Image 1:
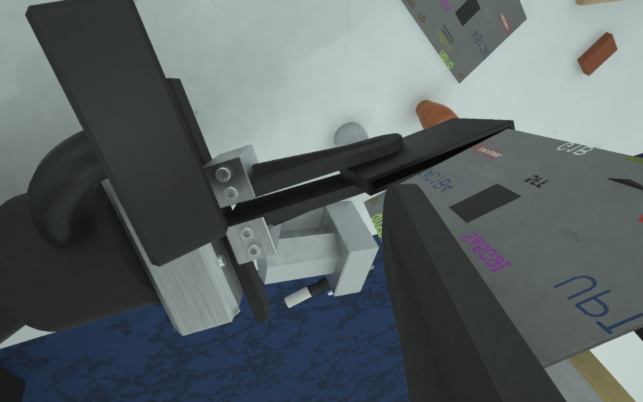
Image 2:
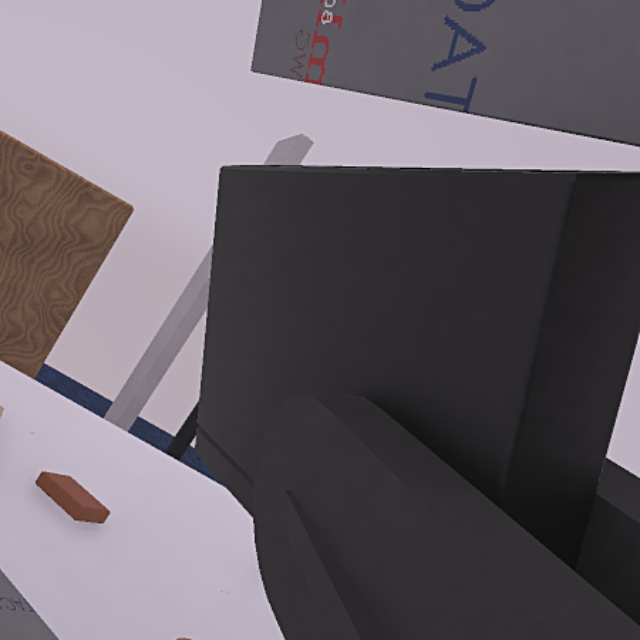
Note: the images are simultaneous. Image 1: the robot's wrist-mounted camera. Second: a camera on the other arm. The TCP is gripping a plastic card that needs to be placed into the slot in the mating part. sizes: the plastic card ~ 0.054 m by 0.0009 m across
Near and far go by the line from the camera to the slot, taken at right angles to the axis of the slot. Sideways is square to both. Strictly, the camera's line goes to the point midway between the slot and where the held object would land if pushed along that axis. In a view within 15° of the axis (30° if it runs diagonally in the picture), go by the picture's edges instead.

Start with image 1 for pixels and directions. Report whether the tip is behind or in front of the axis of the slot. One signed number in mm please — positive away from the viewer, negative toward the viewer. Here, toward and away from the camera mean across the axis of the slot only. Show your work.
Image 1: tip at (434, 167), slot at (443, 157)
Image 2: tip at (418, 103), slot at (364, 167)
Let g be the gap along the axis, d the offset away from image 1's camera, and s the offset downward in image 1
s ≈ 4.0 mm
In image 1 it looks -2.0 mm out along the axis: 0.51 g + 0.86 d - 0.02 s = -2.0
In image 2 it looks 5.1 mm out along the axis: 1.0 g + 0.02 d = 5.1
Solving: g = 5.2 mm, d = -5.3 mm
So: -5.3

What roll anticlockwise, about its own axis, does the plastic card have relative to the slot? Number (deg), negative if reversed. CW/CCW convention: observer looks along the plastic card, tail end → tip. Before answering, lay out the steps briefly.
Across its tip, its midline runs from (367, 201) to (504, 131)
Matched to the slot, that would run from (363, 190) to (507, 142)
So it's rolled about 9° anticlockwise
So: +9

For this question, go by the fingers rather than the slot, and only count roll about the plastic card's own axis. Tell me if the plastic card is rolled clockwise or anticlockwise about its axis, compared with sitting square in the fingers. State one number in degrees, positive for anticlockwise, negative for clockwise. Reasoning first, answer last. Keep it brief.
Across its tip, its midline runs from (367, 201) to (504, 131)
Square in the fingers, that would run from (359, 169) to (507, 165)
So it's rolled about 27° anticlockwise
So: +27

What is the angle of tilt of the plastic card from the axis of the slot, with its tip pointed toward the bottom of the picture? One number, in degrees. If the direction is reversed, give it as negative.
-6

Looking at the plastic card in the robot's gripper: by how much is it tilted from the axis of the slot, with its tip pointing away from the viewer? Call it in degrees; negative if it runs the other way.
+9

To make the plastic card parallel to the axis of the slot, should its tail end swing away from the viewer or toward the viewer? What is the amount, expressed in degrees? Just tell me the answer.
9 deg away
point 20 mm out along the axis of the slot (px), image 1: (477, 165)
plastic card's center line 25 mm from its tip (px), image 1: (462, 186)
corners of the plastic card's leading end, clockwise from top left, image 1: (366, 200), (503, 130), (504, 132), (367, 202)
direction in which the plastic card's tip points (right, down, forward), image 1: [-0.03, -0.30, 0.95]
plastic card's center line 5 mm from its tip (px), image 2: (435, 37)
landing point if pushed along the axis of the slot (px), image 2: (407, 168)
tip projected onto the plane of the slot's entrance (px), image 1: (427, 165)
